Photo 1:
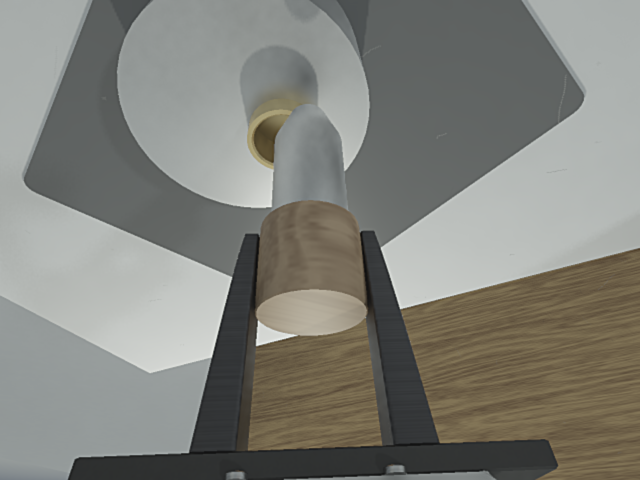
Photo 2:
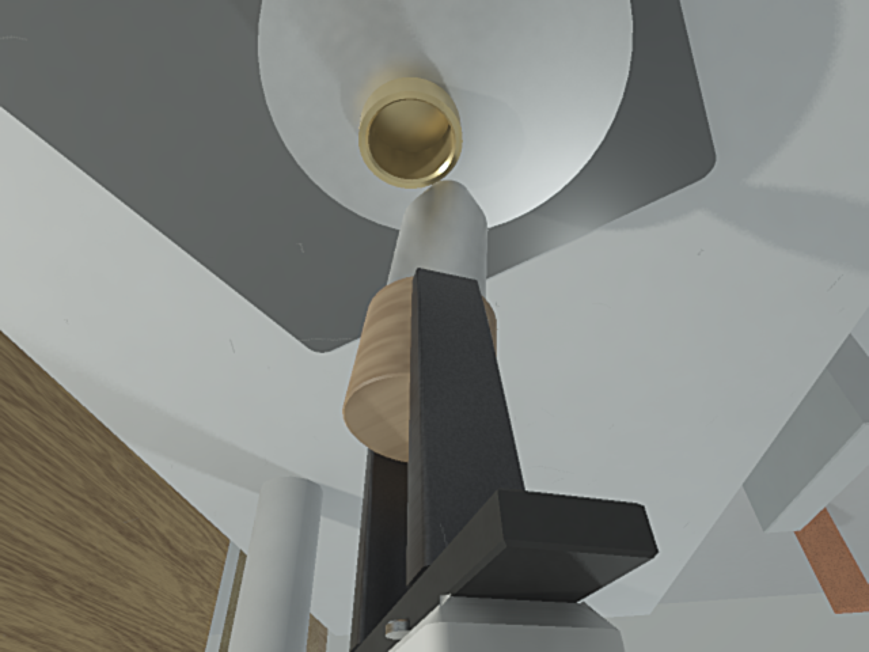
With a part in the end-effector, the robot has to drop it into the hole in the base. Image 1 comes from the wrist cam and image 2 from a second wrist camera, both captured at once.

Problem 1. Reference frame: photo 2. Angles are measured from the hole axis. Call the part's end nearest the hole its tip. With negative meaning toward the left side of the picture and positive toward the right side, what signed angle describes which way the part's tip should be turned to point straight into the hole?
-7°
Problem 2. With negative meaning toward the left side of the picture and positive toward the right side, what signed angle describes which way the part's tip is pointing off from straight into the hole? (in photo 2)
+7°
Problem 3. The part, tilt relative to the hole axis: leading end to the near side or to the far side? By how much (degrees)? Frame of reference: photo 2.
3° to the far side
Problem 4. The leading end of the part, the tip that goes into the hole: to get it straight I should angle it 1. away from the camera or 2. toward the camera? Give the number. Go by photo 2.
2
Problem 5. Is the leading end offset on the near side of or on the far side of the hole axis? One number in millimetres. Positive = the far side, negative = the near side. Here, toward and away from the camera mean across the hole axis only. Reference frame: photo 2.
18
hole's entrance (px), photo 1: (282, 142)
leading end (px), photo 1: (307, 119)
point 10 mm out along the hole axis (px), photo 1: (282, 154)
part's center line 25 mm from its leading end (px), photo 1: (308, 157)
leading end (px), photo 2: (448, 200)
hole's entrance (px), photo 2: (410, 143)
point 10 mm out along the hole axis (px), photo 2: (410, 158)
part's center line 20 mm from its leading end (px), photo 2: (443, 233)
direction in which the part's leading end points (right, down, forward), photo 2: [0.09, -0.70, 0.71]
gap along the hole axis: 9 mm
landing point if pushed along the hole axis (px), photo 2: (447, 187)
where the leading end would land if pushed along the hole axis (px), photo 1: (307, 110)
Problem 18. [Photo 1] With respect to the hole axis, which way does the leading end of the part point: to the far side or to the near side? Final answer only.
near side
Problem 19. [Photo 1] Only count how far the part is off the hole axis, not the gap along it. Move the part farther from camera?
Yes
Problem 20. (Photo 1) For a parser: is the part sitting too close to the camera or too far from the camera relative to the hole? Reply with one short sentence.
It is too close to the camera.
